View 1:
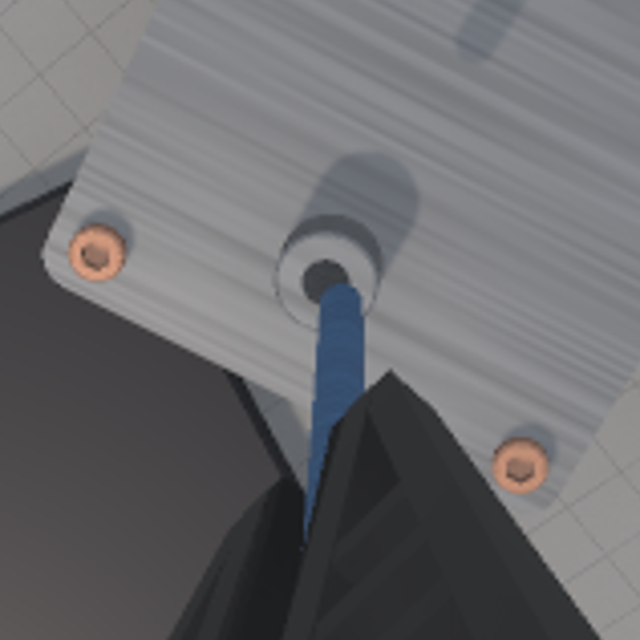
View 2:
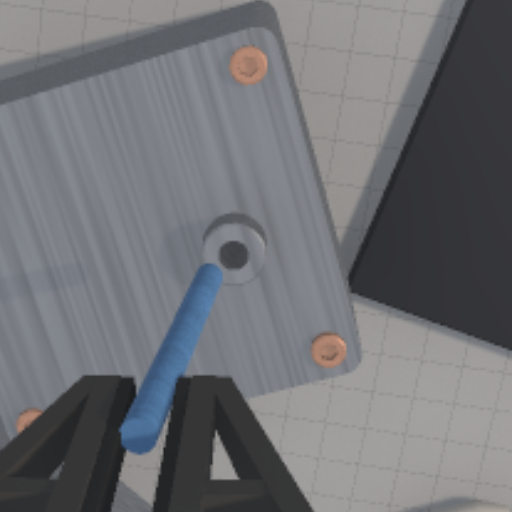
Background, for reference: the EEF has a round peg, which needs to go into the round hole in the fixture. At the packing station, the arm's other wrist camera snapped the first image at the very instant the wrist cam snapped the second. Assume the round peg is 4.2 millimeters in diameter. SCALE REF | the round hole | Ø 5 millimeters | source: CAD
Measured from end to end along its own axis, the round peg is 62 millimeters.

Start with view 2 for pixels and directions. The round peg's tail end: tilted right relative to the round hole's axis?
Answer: no
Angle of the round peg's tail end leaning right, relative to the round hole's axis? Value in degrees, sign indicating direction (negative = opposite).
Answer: -5
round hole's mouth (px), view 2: (233, 255)
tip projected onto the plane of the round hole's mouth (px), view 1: (352, 264)
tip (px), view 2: (209, 276)
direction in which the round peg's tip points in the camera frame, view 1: [0.02, -0.31, 0.95]
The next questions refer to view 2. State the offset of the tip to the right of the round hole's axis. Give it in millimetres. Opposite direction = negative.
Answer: -3.4
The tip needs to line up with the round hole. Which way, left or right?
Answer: right
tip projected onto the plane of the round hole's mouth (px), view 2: (213, 252)
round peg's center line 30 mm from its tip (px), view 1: (338, 410)
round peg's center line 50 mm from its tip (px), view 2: (156, 395)
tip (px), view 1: (341, 304)
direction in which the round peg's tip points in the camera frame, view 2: [0.17, -0.31, 0.93]
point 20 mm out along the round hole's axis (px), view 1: (306, 349)
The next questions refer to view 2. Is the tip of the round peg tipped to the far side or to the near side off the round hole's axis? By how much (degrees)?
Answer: far side, 1°
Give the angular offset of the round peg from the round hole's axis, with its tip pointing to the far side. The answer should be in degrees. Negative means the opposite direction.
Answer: 1
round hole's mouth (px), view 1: (325, 283)
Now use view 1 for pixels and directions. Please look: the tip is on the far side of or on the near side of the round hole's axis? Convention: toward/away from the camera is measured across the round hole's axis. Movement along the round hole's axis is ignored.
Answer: near side
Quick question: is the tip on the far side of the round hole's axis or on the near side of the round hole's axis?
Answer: near side
